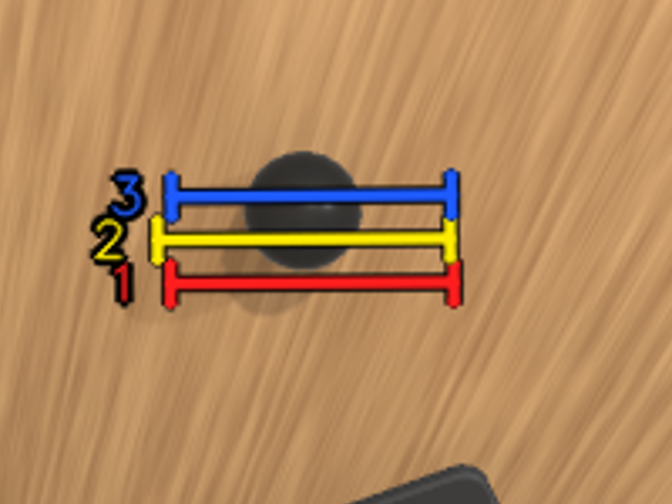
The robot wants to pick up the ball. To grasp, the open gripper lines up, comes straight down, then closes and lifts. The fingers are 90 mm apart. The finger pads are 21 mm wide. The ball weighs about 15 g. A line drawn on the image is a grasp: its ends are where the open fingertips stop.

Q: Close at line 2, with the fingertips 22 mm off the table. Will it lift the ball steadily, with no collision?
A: Yes
